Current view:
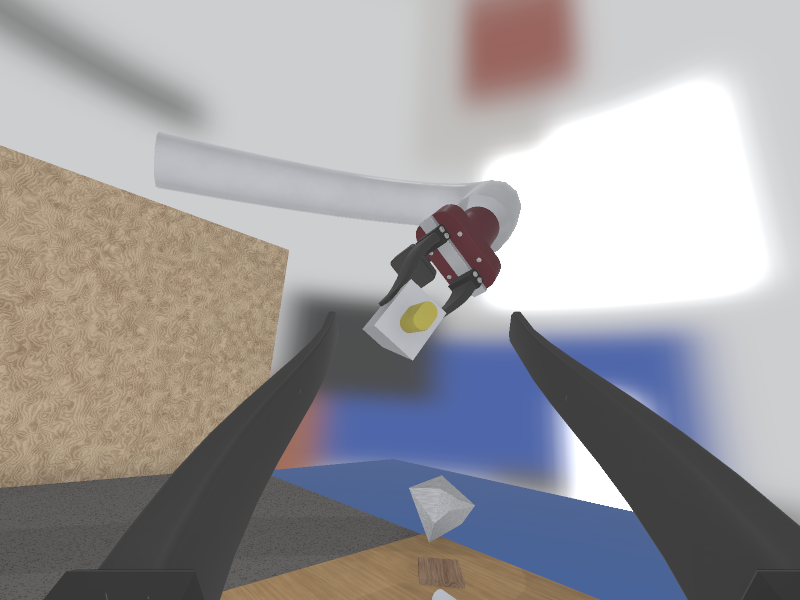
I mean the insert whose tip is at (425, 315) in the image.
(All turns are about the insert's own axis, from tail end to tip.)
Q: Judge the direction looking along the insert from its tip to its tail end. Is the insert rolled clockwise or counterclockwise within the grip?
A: counterclockwise
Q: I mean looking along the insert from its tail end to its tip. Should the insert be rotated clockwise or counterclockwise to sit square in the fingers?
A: counterclockwise
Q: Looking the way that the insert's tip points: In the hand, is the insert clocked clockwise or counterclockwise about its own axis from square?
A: clockwise
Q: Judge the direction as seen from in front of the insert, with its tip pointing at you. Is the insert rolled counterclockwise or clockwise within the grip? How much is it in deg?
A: counterclockwise, 8.5°
